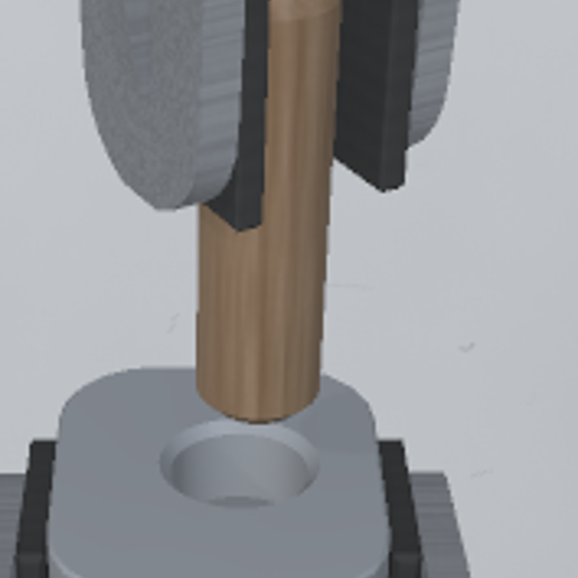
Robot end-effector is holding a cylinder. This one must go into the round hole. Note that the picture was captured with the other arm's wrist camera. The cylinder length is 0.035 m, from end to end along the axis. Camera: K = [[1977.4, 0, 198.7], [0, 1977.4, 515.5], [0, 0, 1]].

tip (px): [257, 400]
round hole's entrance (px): [239, 461]
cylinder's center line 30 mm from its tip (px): [269, 42]
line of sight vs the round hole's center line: 56°
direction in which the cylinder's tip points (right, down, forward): [-0.01, 0.80, 0.60]
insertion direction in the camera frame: [0.00, 0.82, 0.58]
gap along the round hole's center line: 5 mm
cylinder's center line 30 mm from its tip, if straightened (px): [263, 37]
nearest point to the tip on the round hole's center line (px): [240, 409]
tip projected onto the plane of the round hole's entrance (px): [256, 452]
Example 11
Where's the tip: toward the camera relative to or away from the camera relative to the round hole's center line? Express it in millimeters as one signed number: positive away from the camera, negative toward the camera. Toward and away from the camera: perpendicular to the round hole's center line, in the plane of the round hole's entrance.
1
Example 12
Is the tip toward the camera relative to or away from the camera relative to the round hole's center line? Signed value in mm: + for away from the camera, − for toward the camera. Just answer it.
1
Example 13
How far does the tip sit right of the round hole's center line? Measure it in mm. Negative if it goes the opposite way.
1
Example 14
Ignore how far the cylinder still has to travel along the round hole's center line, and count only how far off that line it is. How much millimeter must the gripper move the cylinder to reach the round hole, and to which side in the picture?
1 mm to the left
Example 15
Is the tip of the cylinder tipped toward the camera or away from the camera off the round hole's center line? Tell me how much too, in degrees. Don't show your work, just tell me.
away, 2°
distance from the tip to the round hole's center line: 2 mm
